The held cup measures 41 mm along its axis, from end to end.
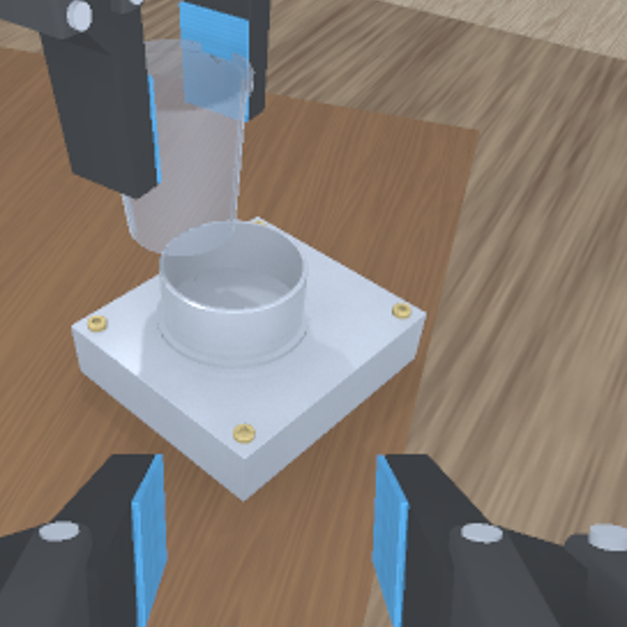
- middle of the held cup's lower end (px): (182, 224)
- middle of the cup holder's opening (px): (233, 262)
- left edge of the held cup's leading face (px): (129, 225)
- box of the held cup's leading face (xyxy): [129, 195, 235, 256]
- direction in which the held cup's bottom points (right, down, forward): [-0.02, 0.64, 0.77]
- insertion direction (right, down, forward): [-0.03, 0.63, 0.77]
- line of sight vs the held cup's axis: 56.7°
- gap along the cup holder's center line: 6.9 mm
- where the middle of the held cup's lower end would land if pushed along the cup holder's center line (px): (183, 245)
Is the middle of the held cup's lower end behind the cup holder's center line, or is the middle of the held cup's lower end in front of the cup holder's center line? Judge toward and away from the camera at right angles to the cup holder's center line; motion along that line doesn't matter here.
behind
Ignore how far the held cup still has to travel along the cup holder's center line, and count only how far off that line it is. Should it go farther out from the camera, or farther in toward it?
Farther in toward the camera, 8.5 mm.
